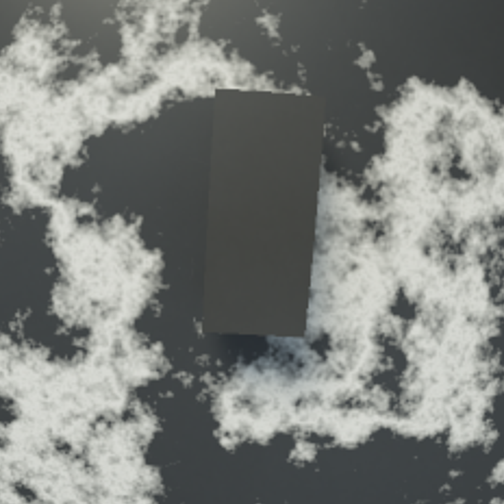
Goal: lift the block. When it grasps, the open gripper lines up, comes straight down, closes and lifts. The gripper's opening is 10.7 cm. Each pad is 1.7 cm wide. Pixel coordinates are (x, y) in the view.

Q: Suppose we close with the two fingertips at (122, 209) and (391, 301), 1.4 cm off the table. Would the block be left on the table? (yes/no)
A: no
